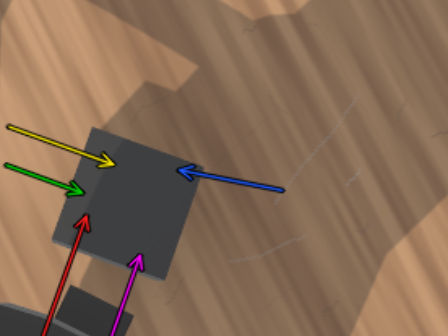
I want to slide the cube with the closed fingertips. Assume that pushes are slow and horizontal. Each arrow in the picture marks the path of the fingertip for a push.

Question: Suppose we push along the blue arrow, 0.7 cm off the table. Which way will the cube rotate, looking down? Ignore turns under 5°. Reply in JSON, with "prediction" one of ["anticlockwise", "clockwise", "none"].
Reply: {"prediction": "anticlockwise"}
